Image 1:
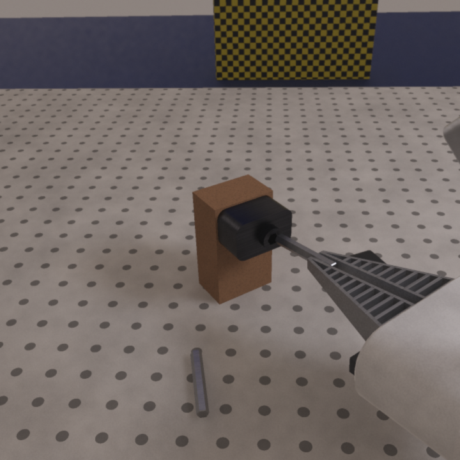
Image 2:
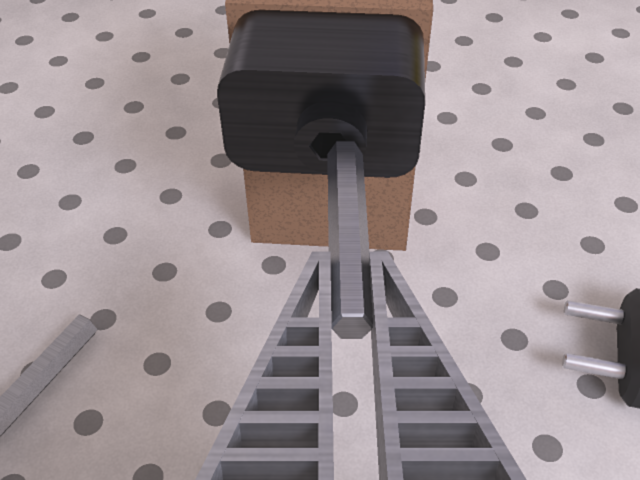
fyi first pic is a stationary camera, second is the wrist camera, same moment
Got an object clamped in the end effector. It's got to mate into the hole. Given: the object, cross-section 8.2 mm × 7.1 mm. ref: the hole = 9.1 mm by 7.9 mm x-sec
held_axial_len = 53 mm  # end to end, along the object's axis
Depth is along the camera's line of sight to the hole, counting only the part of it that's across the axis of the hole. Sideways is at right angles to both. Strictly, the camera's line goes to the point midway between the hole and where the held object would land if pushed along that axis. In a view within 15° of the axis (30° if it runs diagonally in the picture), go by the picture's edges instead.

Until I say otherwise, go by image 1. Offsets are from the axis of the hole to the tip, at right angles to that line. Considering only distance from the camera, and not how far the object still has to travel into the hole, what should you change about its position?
Move it closer to the camera
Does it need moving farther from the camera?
No.
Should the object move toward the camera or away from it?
toward
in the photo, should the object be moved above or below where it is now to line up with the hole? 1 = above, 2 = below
2
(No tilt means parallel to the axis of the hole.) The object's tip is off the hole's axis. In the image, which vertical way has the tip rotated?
Down
